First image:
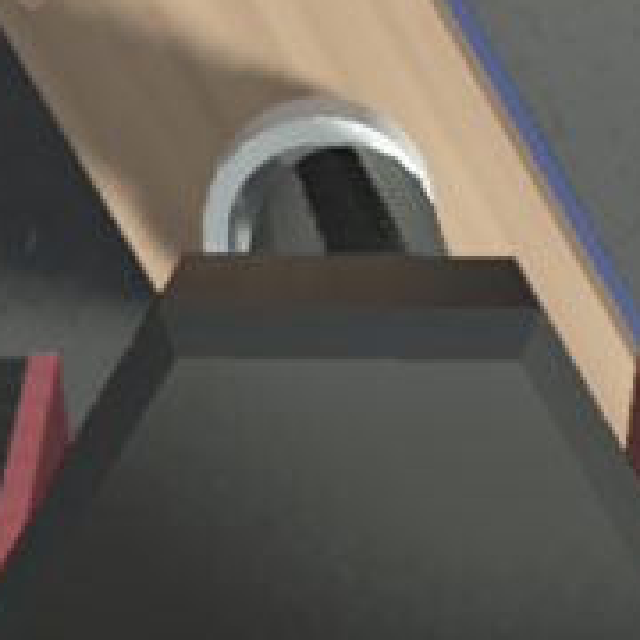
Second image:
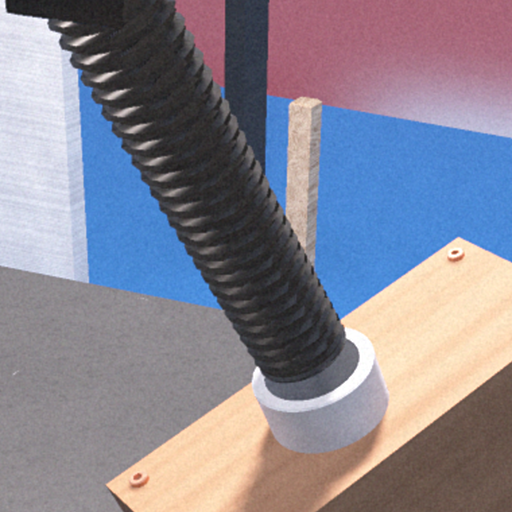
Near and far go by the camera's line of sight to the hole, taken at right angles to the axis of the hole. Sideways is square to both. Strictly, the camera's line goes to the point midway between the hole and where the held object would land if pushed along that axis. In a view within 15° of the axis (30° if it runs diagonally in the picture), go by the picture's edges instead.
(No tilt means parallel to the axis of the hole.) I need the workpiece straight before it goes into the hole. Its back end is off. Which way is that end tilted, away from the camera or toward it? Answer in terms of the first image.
Toward the camera.
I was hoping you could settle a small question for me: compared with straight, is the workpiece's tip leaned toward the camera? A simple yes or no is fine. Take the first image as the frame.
No
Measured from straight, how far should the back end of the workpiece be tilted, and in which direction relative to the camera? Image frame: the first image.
6°, away from the camera
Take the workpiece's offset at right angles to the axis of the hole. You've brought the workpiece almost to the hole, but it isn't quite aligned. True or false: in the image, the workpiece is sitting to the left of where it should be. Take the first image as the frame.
False
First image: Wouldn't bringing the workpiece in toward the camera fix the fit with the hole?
No
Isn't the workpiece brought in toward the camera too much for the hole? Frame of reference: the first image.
Yes
